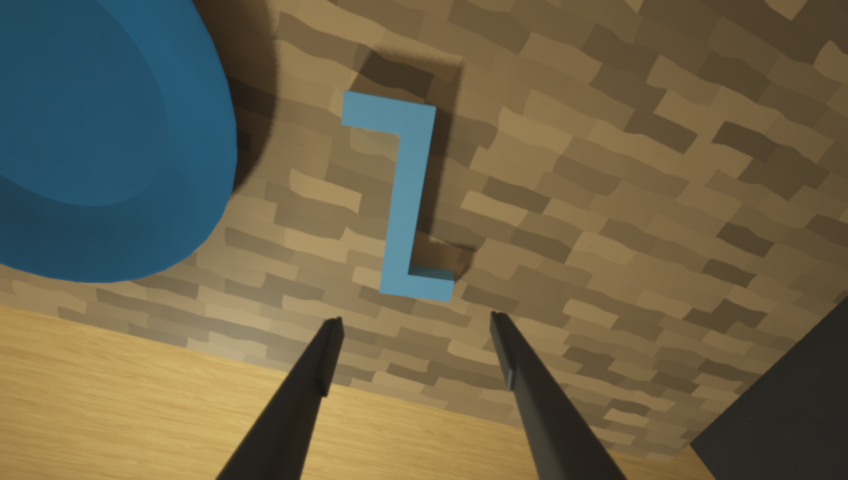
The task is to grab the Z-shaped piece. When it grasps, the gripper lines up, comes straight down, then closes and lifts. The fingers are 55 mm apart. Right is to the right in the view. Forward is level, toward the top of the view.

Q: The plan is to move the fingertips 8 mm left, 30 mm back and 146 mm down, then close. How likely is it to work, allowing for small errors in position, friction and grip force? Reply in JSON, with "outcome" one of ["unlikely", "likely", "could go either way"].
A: {"outcome": "likely"}

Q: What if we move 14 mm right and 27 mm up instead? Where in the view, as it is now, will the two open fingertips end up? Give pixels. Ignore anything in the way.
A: (372, 383) and (553, 377)

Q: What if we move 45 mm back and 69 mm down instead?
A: (372, 311) and (461, 307)

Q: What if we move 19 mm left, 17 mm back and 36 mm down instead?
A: (323, 305) and (434, 301)

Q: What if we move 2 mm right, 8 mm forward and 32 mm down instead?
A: (361, 265) and (482, 261)
